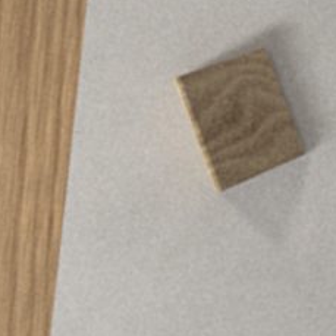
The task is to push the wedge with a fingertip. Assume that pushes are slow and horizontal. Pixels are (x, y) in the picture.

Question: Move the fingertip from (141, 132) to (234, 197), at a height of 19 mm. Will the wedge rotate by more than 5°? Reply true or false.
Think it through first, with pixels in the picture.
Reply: In the picture, it goes mostly right.
The center of mass is at (228, 121).
The push's line passes below the center of mass.
Pushing right, below the center of mass, turns it counterclockwise.
Answer: true
